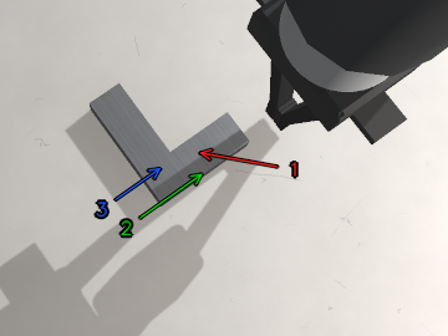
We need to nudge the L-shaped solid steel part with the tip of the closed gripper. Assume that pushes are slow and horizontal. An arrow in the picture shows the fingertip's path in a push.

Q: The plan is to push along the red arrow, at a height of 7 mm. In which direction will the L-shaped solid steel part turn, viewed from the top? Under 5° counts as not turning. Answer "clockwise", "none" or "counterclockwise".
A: counterclockwise
